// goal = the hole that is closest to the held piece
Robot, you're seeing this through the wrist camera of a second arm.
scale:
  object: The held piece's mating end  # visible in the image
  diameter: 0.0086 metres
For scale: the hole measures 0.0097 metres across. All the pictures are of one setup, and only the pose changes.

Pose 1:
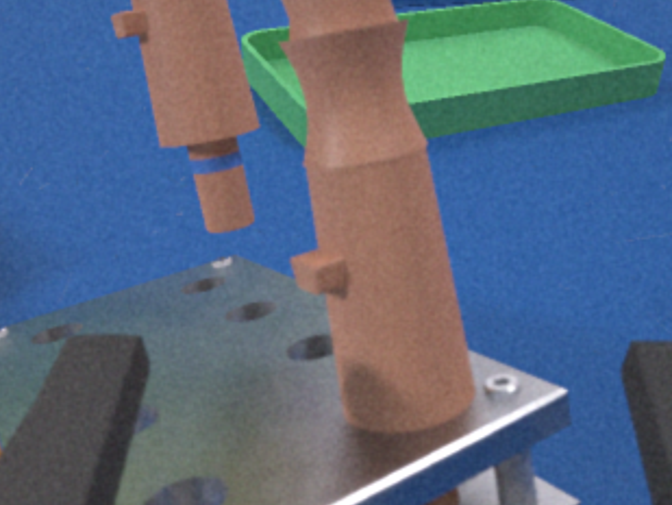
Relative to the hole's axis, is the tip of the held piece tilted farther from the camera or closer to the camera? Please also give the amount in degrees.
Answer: farther, 0.1 degrees
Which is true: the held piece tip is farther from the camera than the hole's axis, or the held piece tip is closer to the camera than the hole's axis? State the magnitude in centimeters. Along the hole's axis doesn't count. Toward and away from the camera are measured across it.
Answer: 0.0 cm
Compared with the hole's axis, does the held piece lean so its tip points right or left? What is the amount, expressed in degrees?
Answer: left, 0.2 degrees
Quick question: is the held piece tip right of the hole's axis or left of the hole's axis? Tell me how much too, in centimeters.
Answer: 0.0 cm
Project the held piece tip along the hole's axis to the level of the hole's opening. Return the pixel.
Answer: (251, 311)
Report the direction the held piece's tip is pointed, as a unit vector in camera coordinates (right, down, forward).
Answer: [0.17, 0.94, 0.29]

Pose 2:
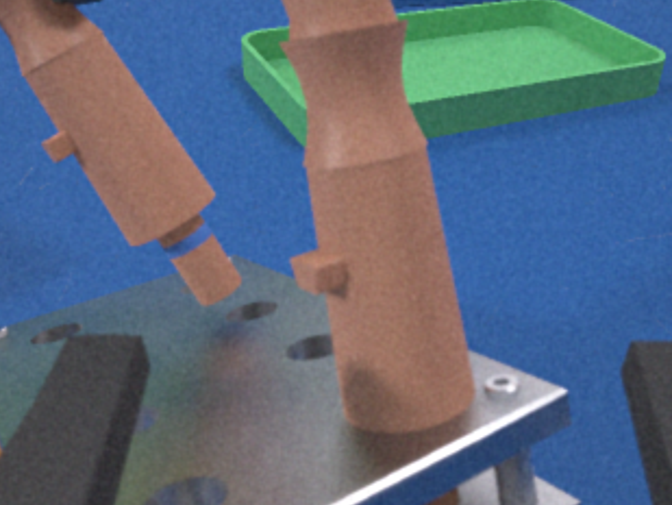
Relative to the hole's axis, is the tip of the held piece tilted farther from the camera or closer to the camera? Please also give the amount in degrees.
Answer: farther, 1.3 degrees
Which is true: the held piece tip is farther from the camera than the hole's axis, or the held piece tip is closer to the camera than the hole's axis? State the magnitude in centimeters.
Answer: farther, 0.2 cm
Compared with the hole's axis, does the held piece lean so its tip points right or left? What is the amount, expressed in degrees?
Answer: right, 18.7 degrees
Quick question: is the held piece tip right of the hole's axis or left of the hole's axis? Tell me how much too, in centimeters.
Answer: left, 0.4 cm
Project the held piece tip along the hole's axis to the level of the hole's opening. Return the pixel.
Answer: (227, 314)
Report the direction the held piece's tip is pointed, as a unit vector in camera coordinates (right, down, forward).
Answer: [0.46, 0.81, 0.35]

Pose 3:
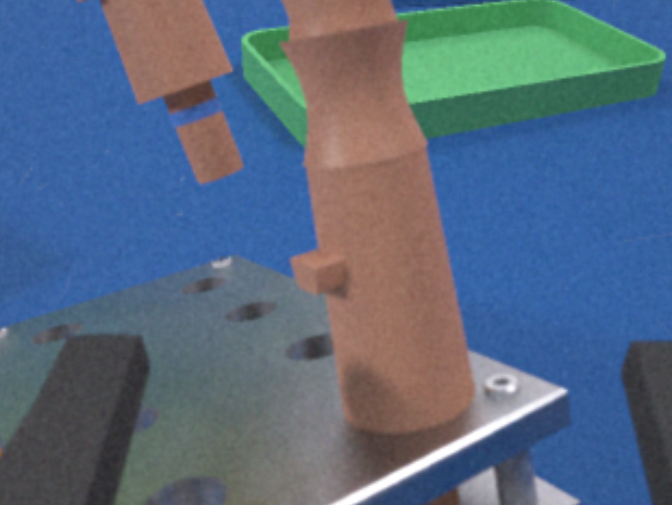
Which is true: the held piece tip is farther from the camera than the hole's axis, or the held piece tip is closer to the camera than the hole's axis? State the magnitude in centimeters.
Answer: farther, 0.3 cm
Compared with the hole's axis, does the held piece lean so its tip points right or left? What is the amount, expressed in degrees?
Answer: right, 8.7 degrees
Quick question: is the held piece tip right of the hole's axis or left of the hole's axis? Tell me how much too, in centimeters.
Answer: 0.0 cm
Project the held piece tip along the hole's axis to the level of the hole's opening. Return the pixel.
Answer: (252, 306)
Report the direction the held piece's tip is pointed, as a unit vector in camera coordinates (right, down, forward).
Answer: [0.32, 0.90, 0.29]
